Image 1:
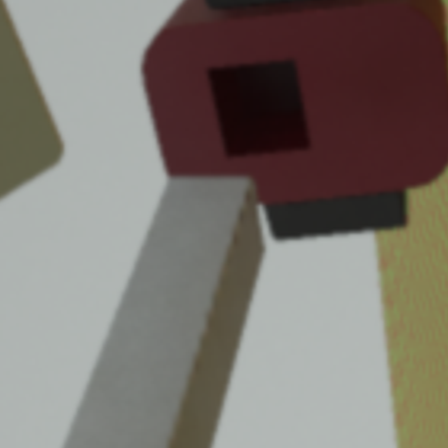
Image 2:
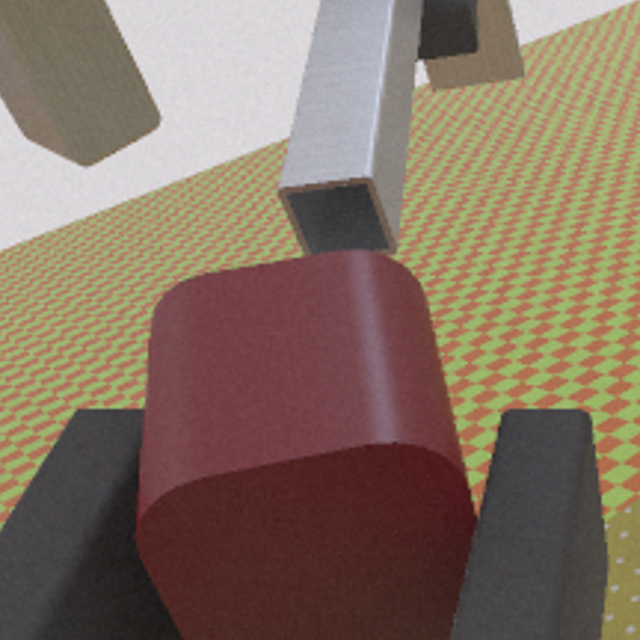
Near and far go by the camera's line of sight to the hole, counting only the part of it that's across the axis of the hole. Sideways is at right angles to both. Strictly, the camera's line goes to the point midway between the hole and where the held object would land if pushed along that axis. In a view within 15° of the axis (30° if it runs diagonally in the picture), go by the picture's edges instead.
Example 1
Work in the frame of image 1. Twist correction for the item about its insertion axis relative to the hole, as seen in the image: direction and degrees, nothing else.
counterclockwise 5°

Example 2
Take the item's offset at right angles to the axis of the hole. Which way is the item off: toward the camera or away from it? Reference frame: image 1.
Away from the camera, 6 mm.

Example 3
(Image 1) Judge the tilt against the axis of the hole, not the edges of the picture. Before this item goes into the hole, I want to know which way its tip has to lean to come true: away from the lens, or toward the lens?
Away from the lens

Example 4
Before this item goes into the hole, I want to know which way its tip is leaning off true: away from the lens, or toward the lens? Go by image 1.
Toward the lens

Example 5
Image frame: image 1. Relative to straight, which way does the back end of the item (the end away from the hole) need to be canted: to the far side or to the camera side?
Camera side
